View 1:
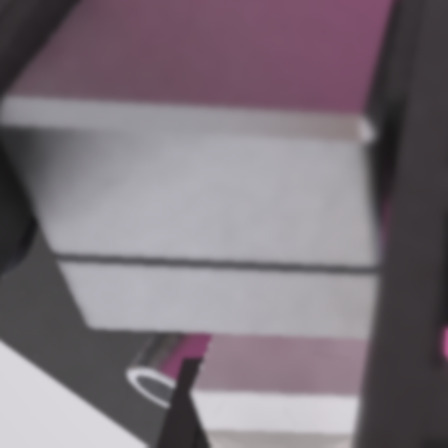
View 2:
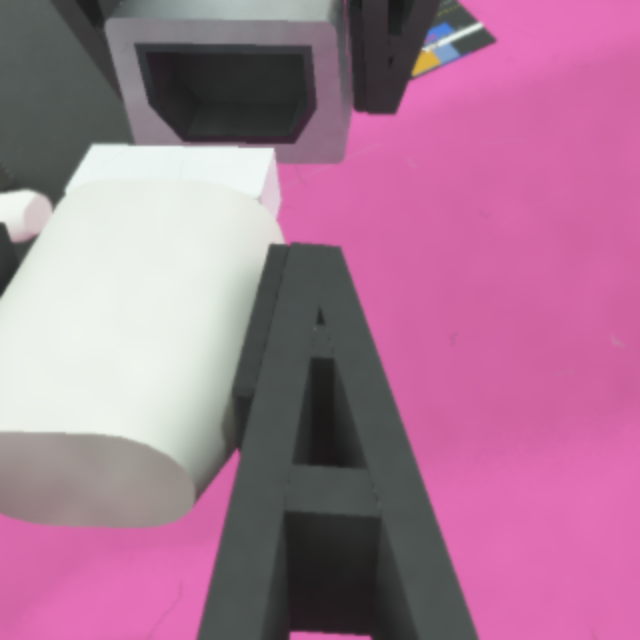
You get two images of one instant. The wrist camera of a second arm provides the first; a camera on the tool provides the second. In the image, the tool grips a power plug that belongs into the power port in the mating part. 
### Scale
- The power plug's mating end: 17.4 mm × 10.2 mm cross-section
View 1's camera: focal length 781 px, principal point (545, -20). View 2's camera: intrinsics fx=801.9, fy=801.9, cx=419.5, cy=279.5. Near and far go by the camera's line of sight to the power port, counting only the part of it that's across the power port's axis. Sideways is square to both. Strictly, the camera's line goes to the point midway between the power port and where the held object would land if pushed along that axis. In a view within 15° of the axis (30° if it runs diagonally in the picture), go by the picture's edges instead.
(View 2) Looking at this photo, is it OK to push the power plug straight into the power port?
Yes. It's lined up and straight, so push it straight in.
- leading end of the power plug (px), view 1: (290, 347)
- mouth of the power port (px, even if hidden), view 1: (268, 239)
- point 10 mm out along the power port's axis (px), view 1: (280, 300)
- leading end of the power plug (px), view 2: (193, 189)
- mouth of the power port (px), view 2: (231, 95)
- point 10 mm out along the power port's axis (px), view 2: (212, 141)
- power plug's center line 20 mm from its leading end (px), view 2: (135, 331)
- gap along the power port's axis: 18.8 mm
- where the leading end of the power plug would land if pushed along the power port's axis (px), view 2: (231, 96)
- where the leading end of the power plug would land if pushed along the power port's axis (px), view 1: (268, 238)
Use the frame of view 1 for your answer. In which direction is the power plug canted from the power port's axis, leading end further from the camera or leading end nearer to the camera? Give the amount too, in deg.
0°
